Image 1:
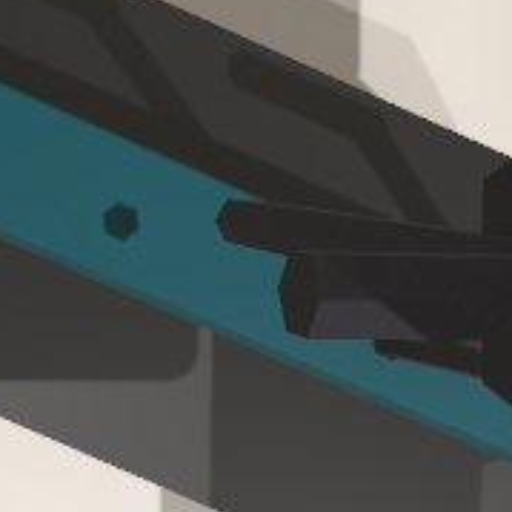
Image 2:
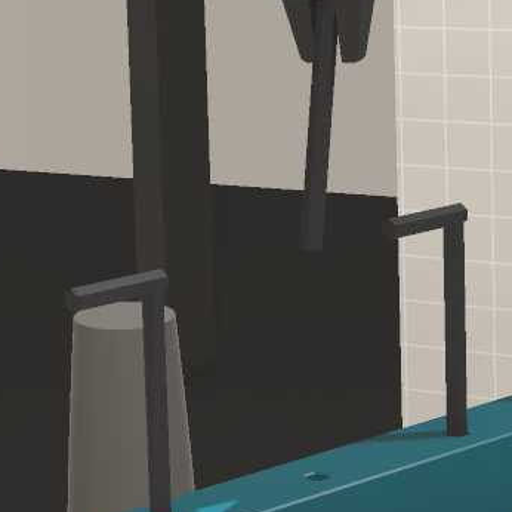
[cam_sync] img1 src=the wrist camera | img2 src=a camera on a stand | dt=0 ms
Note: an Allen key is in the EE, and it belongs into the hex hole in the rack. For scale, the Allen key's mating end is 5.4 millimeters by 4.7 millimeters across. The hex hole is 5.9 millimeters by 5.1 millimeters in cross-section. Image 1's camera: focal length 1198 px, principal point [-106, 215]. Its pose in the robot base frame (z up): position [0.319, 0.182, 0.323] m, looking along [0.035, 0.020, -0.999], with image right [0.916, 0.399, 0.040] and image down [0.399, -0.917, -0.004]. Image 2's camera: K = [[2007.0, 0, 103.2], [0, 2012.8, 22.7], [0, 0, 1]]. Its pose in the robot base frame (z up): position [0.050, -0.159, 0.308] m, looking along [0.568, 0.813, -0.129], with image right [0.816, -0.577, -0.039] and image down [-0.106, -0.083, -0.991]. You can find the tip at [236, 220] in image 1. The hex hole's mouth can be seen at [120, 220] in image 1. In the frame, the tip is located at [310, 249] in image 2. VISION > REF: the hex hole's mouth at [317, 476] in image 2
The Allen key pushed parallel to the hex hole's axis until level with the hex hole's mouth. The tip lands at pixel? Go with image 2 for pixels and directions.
[316, 476]
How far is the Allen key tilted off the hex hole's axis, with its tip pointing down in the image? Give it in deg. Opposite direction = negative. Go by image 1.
-4
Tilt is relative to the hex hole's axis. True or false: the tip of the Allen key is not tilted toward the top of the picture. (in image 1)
False
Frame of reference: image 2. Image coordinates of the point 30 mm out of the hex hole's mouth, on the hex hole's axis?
[314, 356]
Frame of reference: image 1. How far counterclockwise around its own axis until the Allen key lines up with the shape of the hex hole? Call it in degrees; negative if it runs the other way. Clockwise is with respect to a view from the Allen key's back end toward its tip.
-22
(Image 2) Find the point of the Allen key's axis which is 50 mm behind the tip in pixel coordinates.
[325, 41]
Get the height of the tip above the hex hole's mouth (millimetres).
56.5 mm
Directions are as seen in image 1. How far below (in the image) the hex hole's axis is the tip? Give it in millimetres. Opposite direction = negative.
-0.1
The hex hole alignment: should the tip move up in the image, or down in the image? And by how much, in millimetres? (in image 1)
Down, 0.1 mm
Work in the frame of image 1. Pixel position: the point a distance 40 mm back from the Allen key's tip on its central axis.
[436, 257]
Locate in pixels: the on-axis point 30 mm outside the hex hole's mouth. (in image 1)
[172, 220]
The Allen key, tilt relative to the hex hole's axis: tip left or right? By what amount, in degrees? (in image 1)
Left, 4 deg
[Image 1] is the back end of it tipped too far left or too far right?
right
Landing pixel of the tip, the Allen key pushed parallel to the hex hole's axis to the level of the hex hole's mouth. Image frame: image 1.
[120, 220]
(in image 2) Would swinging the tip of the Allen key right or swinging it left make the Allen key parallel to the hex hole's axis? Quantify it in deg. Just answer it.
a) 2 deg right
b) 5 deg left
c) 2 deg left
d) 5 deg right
d
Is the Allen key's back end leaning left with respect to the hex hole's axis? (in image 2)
No
